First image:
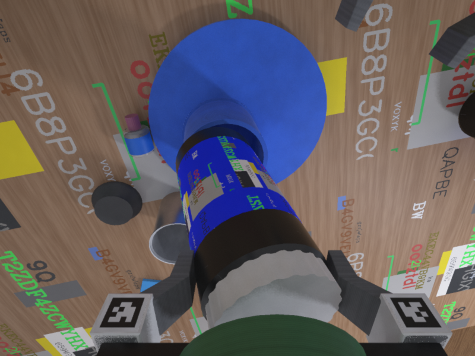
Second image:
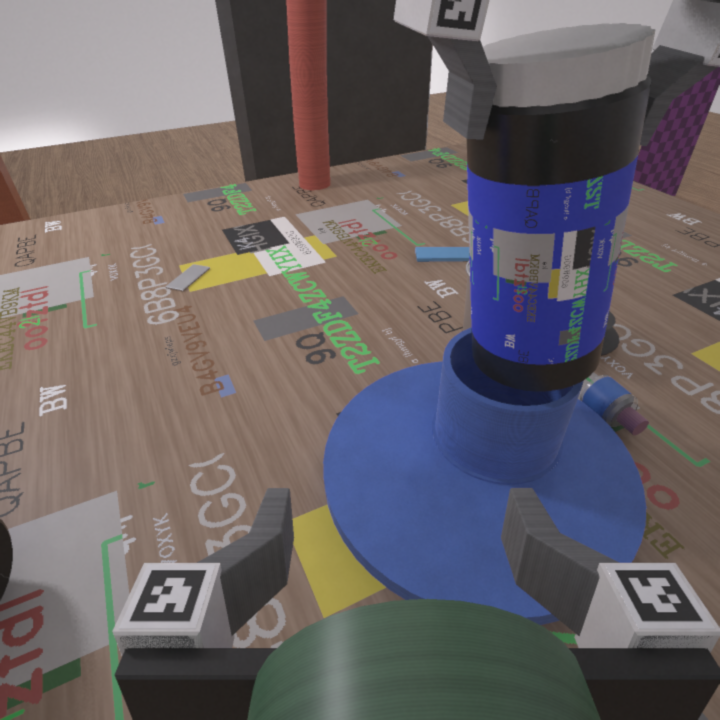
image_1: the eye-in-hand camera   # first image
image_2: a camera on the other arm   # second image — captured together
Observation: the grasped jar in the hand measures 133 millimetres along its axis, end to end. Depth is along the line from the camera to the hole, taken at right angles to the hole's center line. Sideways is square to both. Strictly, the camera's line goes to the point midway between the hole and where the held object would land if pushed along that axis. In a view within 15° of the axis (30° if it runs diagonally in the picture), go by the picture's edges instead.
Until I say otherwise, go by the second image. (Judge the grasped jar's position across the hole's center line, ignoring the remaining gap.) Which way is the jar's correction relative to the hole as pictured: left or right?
Left
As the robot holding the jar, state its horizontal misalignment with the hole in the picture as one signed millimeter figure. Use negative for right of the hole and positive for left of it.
-9.1 mm
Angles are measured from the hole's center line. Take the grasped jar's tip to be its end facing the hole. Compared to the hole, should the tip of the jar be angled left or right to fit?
Left.
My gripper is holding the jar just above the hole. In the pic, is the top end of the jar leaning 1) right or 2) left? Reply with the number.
2
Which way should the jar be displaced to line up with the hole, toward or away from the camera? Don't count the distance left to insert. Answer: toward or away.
toward
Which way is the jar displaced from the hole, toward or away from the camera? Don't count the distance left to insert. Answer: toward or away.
away
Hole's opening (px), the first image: (226, 160)
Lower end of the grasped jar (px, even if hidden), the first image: (214, 161)
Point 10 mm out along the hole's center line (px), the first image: (227, 166)
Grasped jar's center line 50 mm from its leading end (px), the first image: (229, 199)
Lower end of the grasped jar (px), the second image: (533, 353)
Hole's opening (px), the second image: (511, 362)
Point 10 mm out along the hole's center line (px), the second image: (515, 347)
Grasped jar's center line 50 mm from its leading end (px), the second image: (540, 264)
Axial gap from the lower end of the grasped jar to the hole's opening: 5.8 mm
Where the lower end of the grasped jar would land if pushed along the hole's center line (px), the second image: (531, 361)
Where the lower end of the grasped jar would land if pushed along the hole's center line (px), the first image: (213, 158)
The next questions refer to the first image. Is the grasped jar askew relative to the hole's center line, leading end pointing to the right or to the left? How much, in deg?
Left, 7°
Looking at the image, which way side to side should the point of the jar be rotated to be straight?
Right
